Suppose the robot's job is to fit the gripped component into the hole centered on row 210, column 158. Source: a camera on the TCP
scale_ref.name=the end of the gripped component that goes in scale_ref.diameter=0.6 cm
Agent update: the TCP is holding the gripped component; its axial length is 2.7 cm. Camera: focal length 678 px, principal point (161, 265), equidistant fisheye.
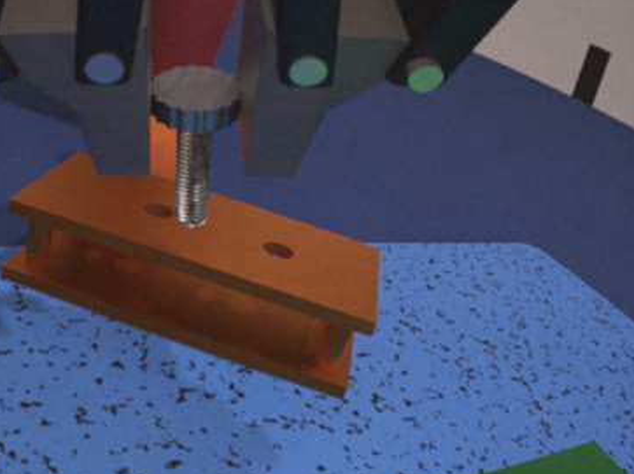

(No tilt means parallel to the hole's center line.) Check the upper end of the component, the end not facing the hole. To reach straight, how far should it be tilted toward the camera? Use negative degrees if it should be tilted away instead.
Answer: -17°
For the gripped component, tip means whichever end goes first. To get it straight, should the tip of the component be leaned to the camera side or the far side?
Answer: Lean it 17° to the camera side.
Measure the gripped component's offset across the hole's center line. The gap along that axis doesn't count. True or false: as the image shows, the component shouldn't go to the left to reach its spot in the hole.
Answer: False
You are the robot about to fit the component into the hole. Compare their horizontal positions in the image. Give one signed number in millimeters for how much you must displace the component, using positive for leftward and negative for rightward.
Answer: +6.5 mm
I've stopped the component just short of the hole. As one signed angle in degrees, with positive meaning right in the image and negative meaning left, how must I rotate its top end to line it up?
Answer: 9°
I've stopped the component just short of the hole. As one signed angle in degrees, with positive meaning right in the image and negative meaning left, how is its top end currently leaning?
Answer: -9°
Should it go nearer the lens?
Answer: No
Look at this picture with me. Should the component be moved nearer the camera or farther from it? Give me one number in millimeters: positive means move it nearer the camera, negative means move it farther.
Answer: -21.4 mm
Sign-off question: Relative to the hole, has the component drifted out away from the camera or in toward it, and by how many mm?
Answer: In toward the camera, 21.4 mm
